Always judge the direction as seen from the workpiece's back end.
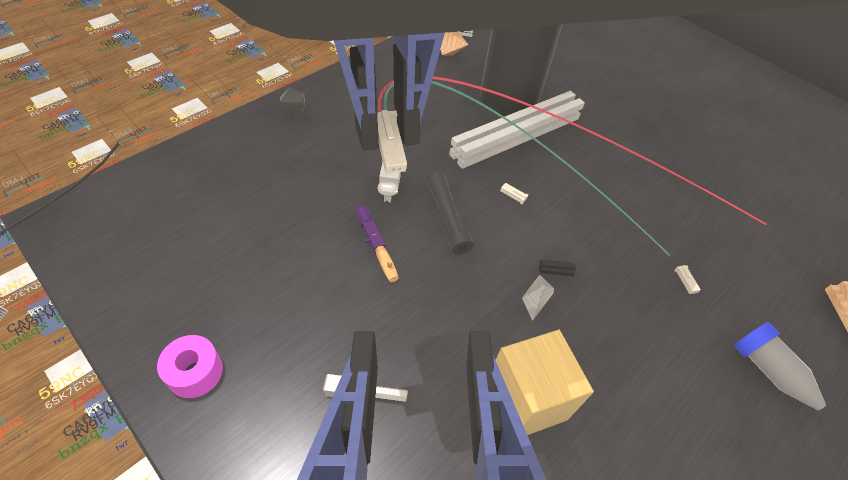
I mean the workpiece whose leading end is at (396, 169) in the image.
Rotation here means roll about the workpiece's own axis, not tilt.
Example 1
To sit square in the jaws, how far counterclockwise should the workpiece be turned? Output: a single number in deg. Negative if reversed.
0
